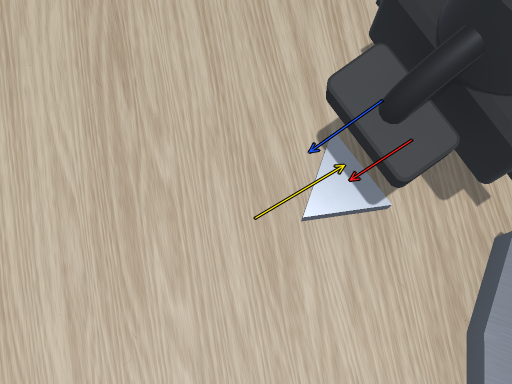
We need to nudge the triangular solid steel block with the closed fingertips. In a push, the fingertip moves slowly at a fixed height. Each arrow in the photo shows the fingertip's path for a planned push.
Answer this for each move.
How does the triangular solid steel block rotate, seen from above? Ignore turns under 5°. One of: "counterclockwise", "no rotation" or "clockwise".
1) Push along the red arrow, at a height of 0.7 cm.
no rotation
